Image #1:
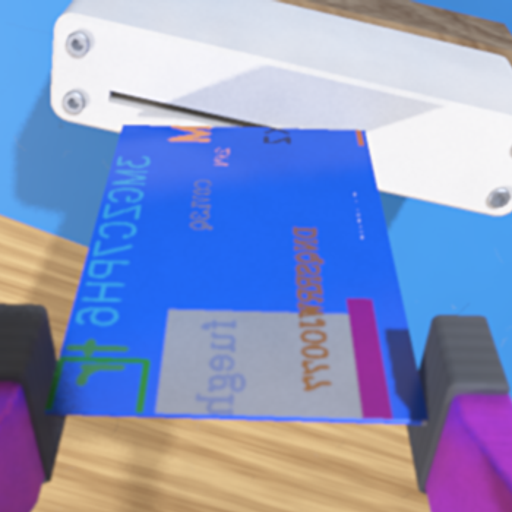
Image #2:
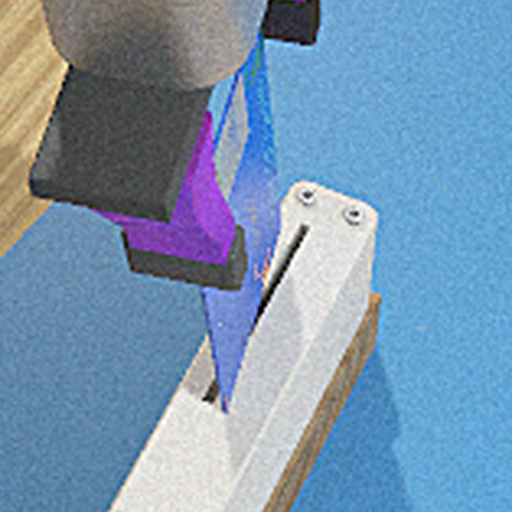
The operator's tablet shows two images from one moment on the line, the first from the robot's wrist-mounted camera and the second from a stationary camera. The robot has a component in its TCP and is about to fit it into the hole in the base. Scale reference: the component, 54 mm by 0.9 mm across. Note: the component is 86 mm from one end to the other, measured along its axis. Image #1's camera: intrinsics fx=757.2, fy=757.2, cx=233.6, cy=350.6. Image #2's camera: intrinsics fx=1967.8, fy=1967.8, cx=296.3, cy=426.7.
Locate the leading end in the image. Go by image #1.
(243, 128)

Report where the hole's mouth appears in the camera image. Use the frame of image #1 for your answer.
(232, 124)

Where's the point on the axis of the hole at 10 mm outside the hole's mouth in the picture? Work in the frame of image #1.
(228, 143)

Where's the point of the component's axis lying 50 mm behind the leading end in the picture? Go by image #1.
(240, 263)

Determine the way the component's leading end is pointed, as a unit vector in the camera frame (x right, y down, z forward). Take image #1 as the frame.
[0.02, -0.69, 0.73]

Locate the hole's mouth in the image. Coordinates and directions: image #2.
(257, 311)

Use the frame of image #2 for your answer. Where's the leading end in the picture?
(253, 317)

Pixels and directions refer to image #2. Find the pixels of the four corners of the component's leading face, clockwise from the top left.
(277, 228), (281, 229), (228, 409), (224, 409)

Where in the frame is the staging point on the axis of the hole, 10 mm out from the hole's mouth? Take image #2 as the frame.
(257, 289)

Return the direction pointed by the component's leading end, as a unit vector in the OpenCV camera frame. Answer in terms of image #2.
[0.05, 0.43, 0.90]

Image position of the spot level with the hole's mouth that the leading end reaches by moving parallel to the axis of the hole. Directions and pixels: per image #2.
(253, 320)

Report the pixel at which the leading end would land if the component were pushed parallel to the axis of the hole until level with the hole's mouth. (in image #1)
(244, 125)

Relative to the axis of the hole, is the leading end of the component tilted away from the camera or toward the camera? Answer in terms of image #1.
toward

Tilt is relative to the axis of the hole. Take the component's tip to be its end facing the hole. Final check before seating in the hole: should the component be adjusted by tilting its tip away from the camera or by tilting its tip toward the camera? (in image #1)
It should be adjusted by tilting its tip 3° away from the camera.

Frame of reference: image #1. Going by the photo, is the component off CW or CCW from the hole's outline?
It's off 11° CCW.

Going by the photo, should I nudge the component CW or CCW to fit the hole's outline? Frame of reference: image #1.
Nudge it 11° CW.

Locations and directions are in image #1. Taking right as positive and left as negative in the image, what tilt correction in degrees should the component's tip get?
3°

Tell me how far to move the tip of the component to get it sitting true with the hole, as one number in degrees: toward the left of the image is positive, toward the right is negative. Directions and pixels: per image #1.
-3°
